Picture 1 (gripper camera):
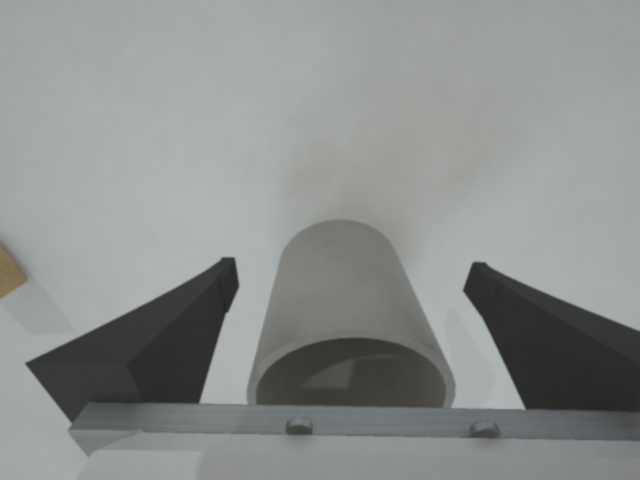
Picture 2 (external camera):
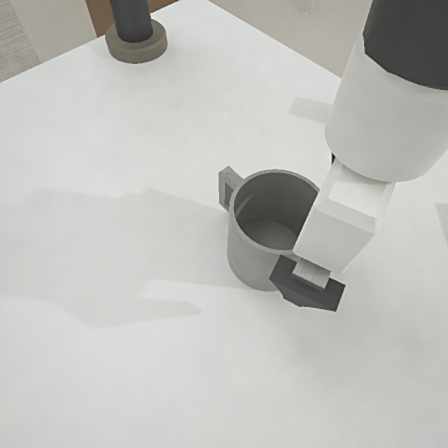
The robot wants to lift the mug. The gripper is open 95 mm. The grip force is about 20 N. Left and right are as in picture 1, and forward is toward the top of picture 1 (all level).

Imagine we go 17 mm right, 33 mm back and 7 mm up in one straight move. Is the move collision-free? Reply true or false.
false
